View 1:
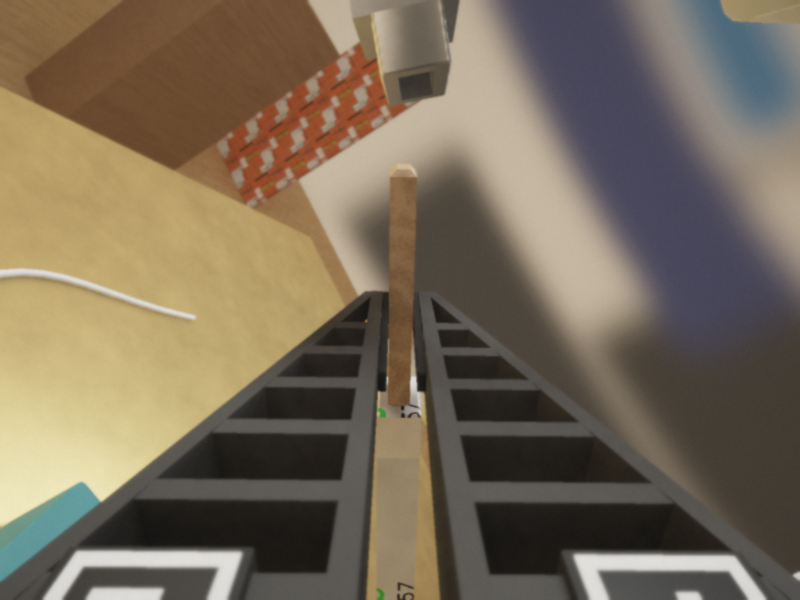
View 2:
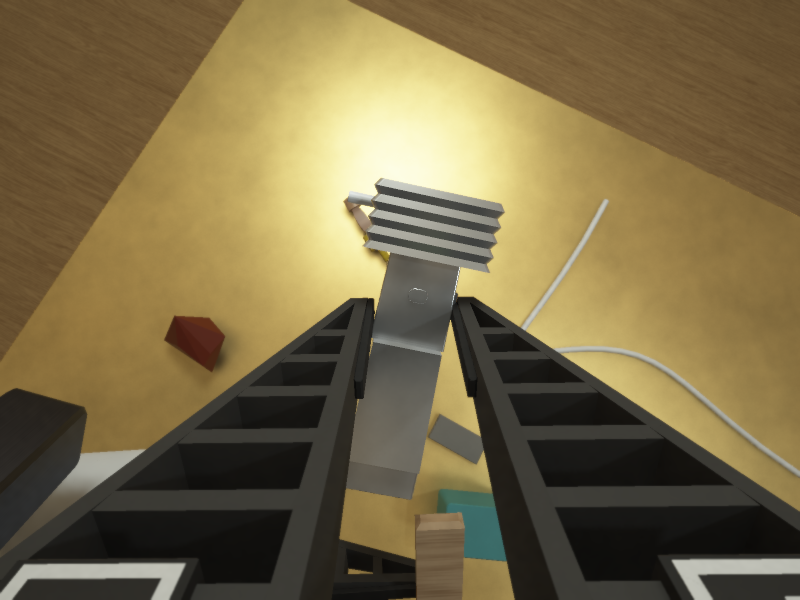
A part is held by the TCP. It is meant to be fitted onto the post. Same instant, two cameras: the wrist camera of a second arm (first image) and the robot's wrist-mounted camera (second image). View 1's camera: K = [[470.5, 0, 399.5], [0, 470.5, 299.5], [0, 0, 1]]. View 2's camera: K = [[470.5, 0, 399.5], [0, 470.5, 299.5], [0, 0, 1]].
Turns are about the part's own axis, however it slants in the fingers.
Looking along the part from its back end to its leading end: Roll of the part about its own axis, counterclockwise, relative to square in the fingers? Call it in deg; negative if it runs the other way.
1.5
